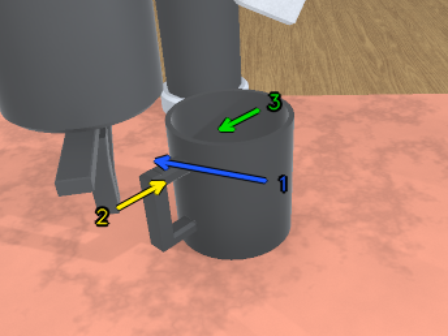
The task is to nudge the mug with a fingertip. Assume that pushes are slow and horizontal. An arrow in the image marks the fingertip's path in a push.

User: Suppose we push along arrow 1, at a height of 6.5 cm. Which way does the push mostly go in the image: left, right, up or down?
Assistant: left

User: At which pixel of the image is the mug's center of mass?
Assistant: (226, 184)

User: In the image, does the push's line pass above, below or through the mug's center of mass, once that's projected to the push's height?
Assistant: Below it

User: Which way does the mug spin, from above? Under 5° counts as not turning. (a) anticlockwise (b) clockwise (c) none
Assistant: b
